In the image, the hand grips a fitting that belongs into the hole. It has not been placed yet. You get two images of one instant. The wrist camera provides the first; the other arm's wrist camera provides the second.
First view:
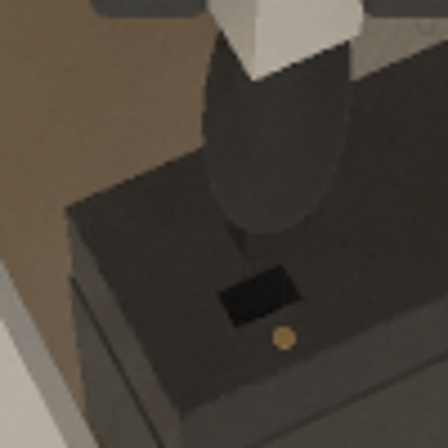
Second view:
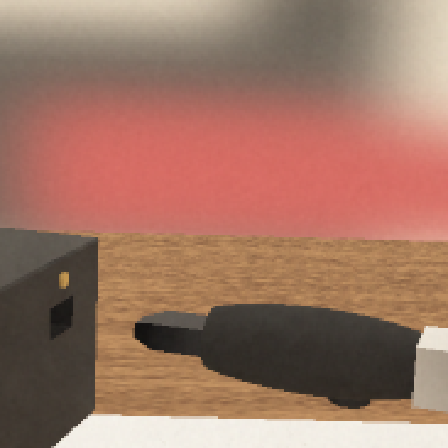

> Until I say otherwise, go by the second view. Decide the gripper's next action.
It's lined up and straight, so push it straight in.
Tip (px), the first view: (265, 245)
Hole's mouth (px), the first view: (259, 296)
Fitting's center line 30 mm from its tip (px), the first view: (281, 47)
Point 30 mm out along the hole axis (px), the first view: (272, 122)
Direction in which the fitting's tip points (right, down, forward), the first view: [0.01, 0.37, 0.93]
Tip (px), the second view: (138, 326)
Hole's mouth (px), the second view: (61, 317)
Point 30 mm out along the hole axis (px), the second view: (300, 350)
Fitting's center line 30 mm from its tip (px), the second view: (389, 361)
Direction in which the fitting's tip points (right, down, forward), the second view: [-0.94, -0.10, 0.33]
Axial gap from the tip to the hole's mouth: 1.02 cm
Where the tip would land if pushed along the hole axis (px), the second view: (61, 316)
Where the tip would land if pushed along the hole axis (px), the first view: (261, 297)
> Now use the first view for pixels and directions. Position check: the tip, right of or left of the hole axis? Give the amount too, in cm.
Right, 0.02 cm
